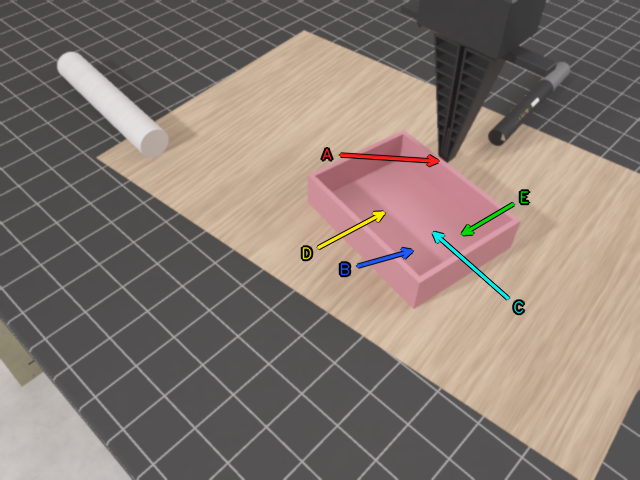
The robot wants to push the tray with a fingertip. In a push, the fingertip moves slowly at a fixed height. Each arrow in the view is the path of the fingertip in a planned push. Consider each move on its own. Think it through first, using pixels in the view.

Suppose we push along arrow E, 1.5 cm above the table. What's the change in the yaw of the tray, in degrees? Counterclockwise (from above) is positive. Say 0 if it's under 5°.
Center of mass: (407, 215)
Path: (512, 204) to (463, 233)
Looking along the push, its line passes 4.1 cm left of the center of mass.
Pushing on the left turns it clockwise.
Answer: -20

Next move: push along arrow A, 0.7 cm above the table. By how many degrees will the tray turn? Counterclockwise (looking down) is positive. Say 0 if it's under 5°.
Center of mass: (407, 215)
Path: (341, 155) to (436, 161)
Looking along the push, its line passes 6.8 cm left of the center of mass.
Pushing on the left turns it clockwise.
Answer: -27
